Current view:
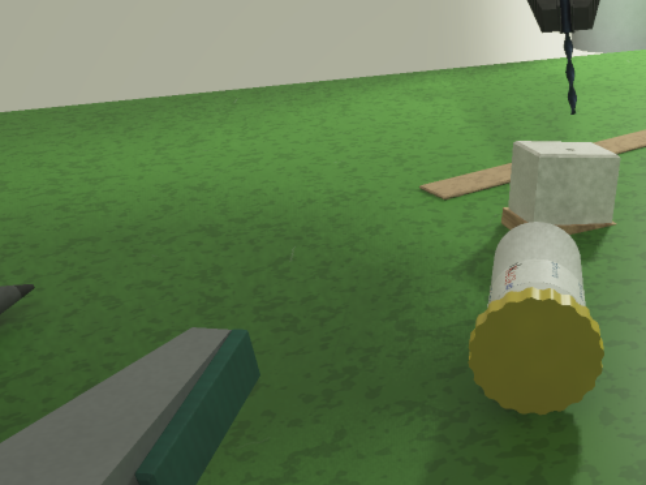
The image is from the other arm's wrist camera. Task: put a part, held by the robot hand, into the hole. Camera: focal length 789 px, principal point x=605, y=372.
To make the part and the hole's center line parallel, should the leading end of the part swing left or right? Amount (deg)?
Left, 10.9°

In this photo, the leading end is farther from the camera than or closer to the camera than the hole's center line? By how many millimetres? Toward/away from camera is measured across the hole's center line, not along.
Unclear from this view: somewhere between 0 mm and 11 mm farther. I'd look again from closer, or from another side.
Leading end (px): x=573, y=114
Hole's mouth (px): x=570, y=149
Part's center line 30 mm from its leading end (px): x=566, y=23
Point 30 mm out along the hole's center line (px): x=579, y=62
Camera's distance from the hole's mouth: 30.0 cm
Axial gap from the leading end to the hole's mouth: 12 mm
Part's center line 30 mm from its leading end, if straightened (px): x=583, y=23
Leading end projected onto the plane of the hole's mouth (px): x=569, y=148
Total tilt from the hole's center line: 10.9°
